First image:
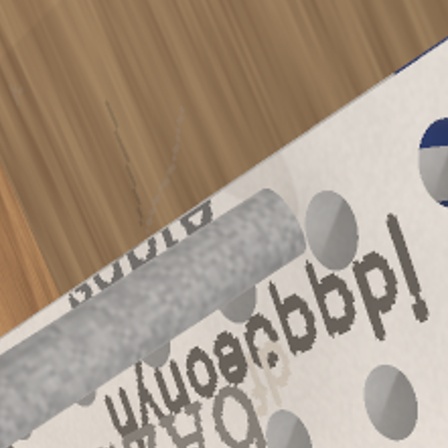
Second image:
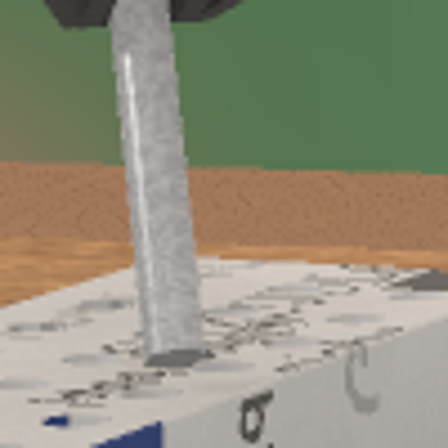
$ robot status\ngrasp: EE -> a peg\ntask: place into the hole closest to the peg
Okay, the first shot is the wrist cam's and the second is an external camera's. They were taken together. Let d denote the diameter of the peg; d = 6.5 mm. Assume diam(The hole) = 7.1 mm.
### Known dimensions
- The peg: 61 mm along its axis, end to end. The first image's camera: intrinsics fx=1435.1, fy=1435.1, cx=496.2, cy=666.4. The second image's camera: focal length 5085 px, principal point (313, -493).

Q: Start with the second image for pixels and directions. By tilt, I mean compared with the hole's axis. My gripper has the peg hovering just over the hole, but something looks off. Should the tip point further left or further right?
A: Further left.
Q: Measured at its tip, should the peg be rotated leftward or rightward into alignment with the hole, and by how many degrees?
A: Leftward, 4°
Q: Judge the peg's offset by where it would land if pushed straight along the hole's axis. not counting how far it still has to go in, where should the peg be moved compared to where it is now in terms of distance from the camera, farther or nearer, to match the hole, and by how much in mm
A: nearer, 0.8 mm
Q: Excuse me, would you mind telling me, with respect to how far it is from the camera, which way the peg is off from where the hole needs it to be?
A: Too far from the camera
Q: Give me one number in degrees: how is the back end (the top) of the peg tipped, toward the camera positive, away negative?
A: -27°
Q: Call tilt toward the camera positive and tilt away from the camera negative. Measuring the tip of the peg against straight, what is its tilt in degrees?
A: +27°
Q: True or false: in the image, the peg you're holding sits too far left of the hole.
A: False
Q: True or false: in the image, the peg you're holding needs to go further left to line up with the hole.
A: True
